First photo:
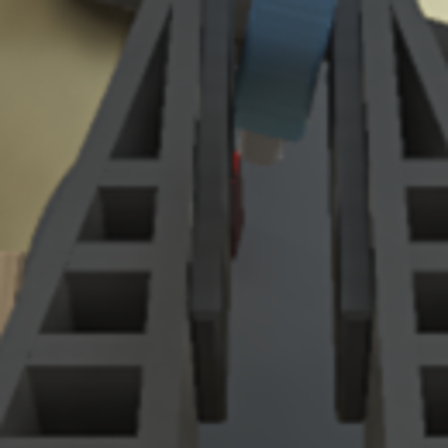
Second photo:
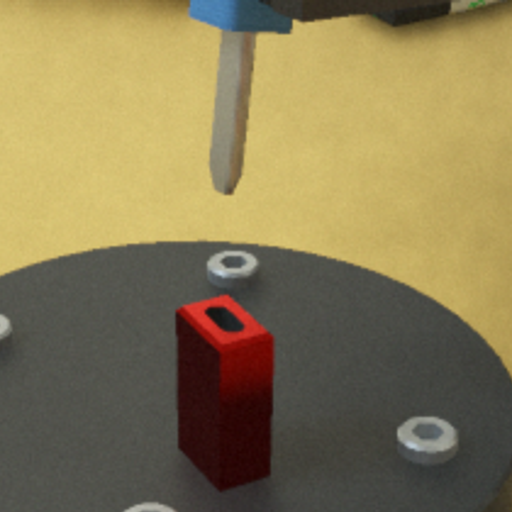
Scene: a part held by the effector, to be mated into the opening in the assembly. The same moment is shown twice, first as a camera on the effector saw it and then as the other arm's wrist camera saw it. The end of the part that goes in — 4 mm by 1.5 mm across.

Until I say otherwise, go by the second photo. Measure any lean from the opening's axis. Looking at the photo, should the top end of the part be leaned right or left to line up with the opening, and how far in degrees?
Left, 5°
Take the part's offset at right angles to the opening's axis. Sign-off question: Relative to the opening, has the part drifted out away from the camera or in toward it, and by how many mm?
Out away from the camera, 7.6 mm
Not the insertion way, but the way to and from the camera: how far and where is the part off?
7.6 mm too far from the camera
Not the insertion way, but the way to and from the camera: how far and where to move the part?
7.6 mm closer to the camera
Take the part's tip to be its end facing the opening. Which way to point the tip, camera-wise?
Away from the camera.
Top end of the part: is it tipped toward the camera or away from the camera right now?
away
